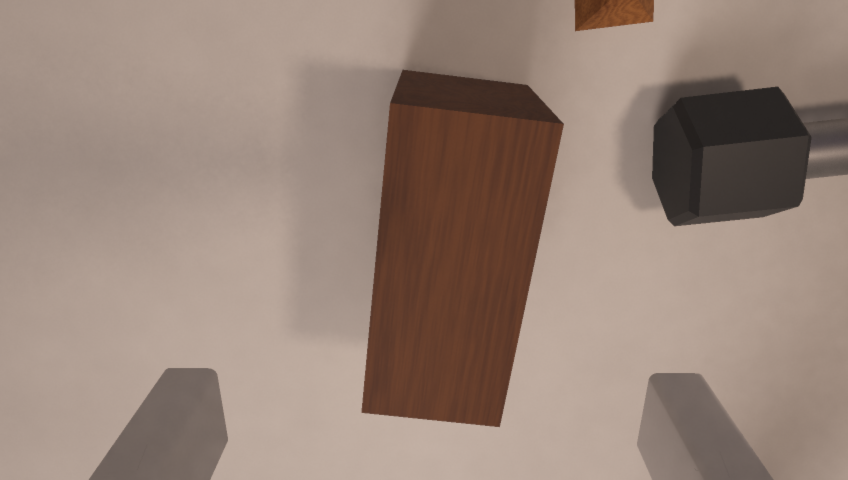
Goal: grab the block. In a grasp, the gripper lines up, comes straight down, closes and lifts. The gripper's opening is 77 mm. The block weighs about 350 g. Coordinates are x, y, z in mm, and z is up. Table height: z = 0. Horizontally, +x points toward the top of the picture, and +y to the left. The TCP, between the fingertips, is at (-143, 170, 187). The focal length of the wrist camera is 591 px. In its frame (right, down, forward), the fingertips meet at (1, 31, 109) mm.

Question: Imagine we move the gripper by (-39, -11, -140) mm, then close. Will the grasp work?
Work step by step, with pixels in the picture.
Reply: Open fingertips: (369, 266) and (549, 267)
Their height above the table: 47 mm
Way in: clear.
The fingers overlap it by 35 mm from their tips.
Width at the pads: 58 mm
Once gripped, the pads press on it about 5° from head-on.
Weight: about 350 g
Center of mass: (448, 240), 10 mm horizontally from the middle of where it's gripped
The pads can hold that.
Answer: Yes
